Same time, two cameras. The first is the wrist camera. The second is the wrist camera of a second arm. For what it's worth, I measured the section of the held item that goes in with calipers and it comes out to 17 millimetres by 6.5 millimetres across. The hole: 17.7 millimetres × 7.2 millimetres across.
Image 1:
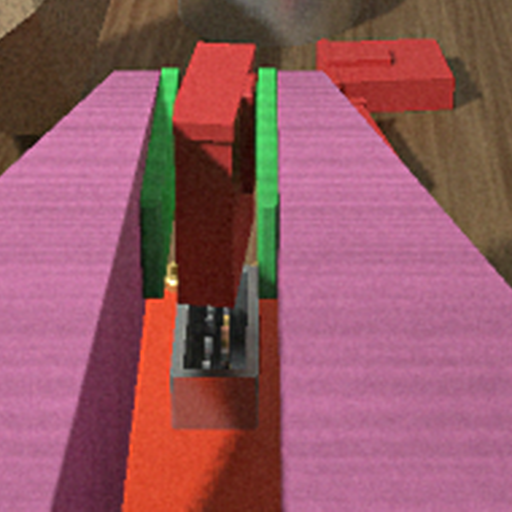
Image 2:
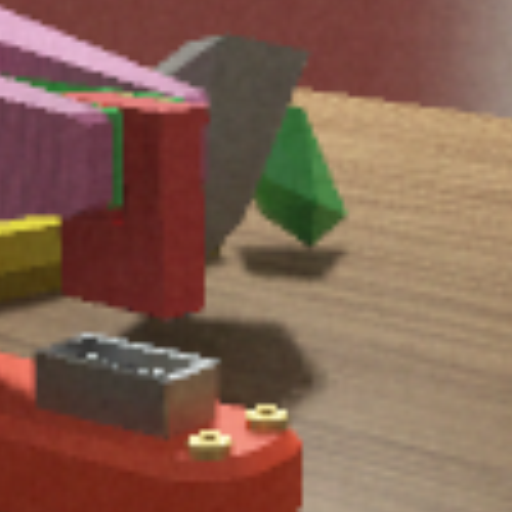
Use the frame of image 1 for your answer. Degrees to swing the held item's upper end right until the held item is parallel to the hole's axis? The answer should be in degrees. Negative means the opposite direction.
0
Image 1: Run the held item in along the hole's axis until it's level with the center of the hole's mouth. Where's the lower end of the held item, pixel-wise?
(218, 309)
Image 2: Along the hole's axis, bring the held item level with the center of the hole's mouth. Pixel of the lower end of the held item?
(134, 358)
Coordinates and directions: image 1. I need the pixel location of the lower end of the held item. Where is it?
(217, 260)
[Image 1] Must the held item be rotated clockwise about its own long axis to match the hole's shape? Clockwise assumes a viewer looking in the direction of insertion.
No
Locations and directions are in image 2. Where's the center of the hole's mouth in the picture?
(125, 356)
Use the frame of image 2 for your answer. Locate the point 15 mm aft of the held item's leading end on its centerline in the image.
(129, 177)
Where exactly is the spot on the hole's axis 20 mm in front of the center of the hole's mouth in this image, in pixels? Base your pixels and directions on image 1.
(215, 168)
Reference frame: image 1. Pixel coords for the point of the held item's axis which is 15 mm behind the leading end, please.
(215, 149)
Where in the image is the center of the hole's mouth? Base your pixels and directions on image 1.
(217, 317)
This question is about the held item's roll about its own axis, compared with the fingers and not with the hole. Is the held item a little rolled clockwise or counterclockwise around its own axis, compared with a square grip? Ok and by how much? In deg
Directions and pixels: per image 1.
7° clockwise
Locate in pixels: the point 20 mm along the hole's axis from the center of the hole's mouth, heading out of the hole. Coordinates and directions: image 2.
(122, 191)
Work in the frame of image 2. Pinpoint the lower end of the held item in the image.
(133, 303)
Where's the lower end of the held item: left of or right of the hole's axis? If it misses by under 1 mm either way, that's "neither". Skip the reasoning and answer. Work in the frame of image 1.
neither
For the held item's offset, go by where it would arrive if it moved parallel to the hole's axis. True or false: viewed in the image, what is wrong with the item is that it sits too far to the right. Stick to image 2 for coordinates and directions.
True
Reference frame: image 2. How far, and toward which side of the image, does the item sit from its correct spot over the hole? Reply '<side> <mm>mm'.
right 1mm
